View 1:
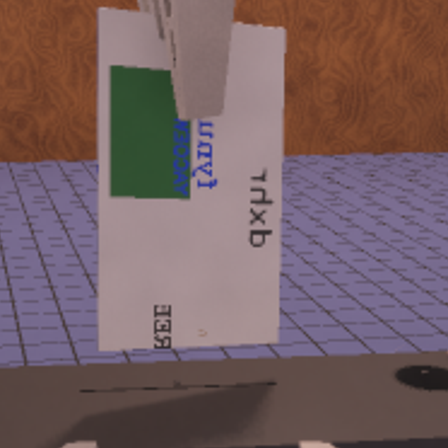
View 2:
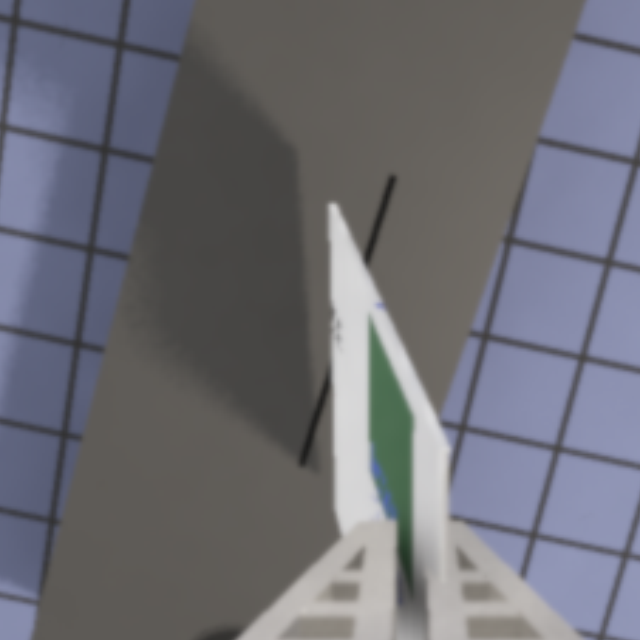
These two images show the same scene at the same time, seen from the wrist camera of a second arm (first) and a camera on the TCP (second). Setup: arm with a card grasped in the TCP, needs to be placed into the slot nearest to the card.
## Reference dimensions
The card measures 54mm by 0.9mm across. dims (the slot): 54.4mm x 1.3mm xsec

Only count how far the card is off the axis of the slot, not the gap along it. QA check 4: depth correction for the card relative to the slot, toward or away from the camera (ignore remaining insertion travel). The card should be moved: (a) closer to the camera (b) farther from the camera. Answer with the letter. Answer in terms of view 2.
a

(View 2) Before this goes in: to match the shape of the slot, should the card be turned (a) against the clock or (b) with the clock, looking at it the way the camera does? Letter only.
b

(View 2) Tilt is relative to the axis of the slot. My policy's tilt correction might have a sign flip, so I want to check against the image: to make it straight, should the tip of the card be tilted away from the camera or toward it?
The tip should be tilted away from the camera.

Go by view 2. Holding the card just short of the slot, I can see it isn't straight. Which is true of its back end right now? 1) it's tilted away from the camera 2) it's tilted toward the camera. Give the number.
1

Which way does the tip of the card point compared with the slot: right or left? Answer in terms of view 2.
Left
